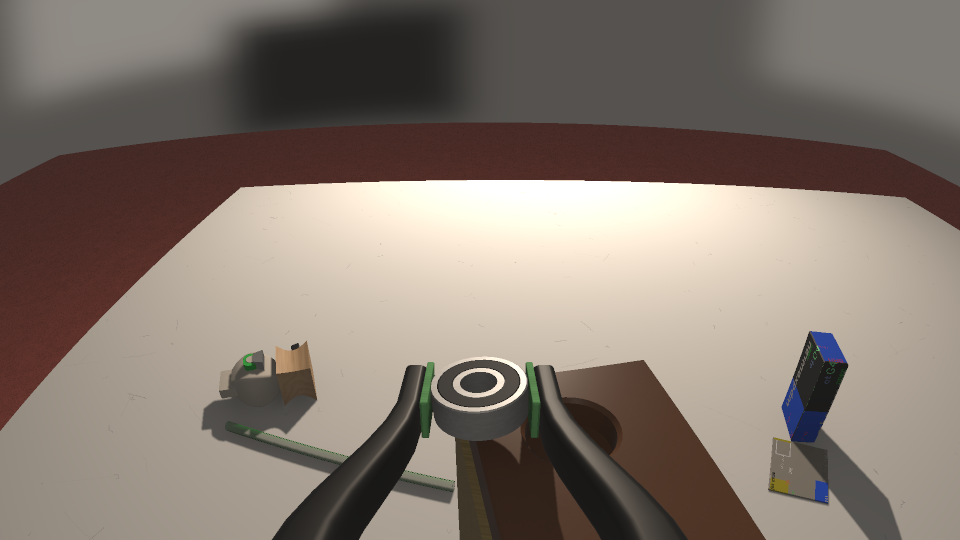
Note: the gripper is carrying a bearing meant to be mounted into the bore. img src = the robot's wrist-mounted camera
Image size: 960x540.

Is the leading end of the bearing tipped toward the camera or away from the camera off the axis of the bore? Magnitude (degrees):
4° toward
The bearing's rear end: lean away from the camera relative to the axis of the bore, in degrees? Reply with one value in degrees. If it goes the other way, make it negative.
4
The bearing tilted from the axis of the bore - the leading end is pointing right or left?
right
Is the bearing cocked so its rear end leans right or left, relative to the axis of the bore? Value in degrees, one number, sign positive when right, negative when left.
-5
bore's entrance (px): (571, 430)
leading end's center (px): (481, 409)
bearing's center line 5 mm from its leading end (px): (479, 392)
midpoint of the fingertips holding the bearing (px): (479, 378)
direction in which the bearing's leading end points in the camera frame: [0.07, 0.92, 0.38]
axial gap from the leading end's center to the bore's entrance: 0.7 cm
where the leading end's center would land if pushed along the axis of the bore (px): (481, 429)
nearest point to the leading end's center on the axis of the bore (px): (574, 410)
